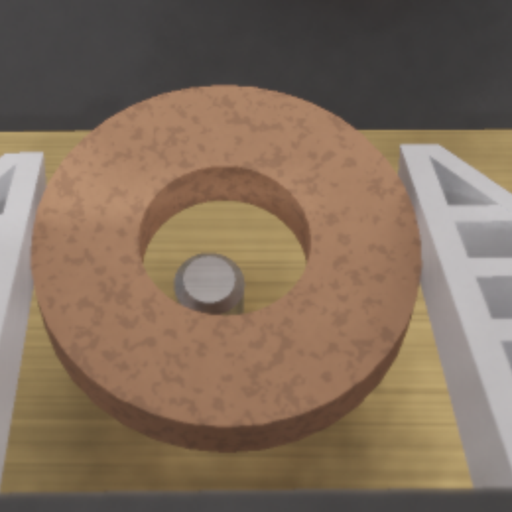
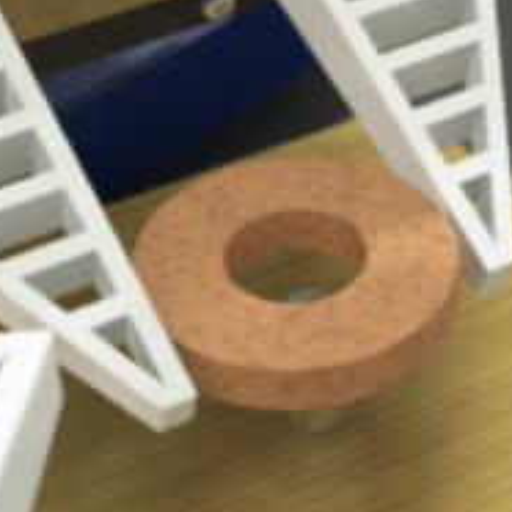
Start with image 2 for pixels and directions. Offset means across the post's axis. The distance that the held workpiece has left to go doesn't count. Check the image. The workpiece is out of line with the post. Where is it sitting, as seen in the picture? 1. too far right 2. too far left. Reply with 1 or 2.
2
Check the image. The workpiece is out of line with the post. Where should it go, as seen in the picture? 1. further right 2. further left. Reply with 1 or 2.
1
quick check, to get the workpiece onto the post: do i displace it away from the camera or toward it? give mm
away from the camera, 1 mm
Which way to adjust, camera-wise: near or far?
Far.
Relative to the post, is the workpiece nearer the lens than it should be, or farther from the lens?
Nearer
